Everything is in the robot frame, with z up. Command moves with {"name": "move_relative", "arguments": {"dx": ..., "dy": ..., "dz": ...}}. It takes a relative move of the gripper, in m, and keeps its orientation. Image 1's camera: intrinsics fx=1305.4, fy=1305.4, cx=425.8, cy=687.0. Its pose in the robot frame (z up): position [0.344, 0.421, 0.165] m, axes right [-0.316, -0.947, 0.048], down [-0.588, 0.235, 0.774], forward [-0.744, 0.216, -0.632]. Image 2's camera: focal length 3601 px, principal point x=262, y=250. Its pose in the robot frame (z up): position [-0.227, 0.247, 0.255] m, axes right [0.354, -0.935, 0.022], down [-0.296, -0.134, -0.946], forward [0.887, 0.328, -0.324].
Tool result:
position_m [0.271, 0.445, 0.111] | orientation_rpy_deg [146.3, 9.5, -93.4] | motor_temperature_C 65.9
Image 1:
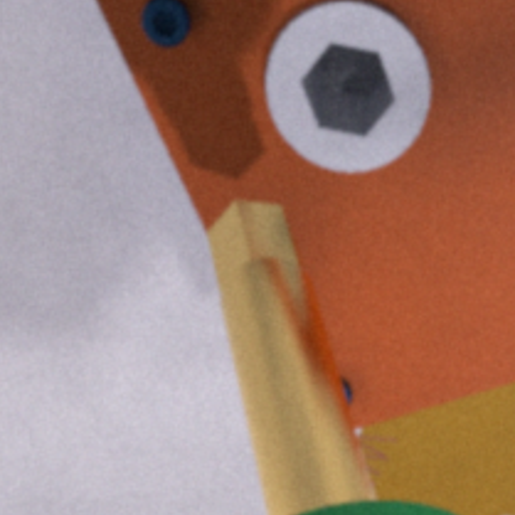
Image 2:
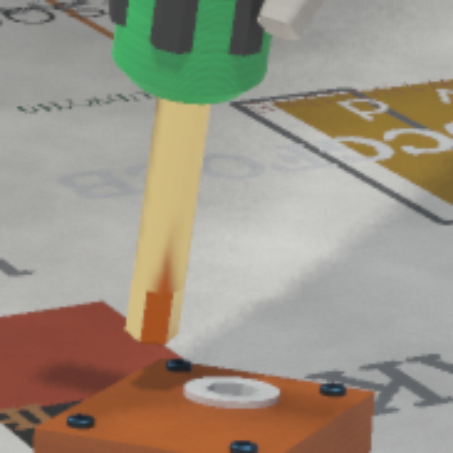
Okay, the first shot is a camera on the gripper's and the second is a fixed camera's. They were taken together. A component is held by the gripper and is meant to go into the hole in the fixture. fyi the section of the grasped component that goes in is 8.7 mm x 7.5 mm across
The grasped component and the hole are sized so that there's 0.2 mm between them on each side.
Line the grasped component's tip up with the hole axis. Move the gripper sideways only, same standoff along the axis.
{"name": "move_relative", "arguments": {"dx": 0.007, "dy": -0.012, "dz": -0.001}}
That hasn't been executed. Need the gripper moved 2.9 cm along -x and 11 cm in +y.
{"name": "move_relative", "arguments": {"dx": -0.029, "dy": 0.110, "dz": 0.000}}
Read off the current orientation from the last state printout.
[146.3, 9.5, -93.4]
